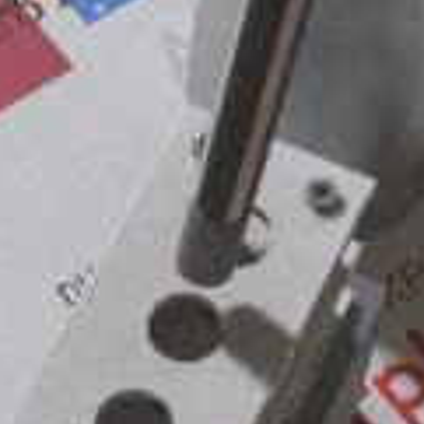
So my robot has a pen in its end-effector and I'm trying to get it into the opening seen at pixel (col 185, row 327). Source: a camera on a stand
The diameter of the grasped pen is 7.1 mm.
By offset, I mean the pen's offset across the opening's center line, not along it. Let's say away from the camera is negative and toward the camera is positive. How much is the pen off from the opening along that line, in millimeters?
-5.2 mm
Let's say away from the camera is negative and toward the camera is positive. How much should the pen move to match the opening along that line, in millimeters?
+5.2 mm
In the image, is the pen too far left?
No
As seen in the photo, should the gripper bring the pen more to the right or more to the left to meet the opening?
It should bring it more to the left.
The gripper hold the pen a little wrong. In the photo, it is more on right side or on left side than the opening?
Right side
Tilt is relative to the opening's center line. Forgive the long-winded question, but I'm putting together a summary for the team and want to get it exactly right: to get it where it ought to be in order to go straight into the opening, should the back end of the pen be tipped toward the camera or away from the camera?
Toward
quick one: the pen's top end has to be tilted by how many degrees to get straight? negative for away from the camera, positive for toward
+7°
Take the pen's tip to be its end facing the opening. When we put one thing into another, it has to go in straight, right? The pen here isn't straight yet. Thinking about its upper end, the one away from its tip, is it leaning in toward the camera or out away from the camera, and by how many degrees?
Out away from the camera, 7 degrees.
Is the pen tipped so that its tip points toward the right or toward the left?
Its tip points toward the left.
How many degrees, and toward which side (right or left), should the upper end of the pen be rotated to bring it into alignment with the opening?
6° to the left
